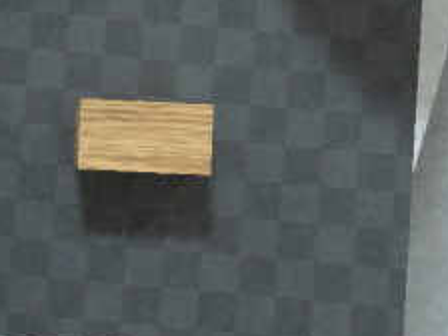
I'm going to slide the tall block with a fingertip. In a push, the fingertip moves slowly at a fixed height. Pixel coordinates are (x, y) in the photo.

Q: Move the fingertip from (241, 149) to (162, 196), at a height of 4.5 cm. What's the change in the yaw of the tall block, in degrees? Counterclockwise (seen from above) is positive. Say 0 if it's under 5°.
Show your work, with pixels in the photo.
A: In the photo, it goes mostly left.
The center of mass is at (140, 135).
The push's line passes below the center of mass.
Pushing left, below the center of mass, turns it clockwise.
Answer: -45
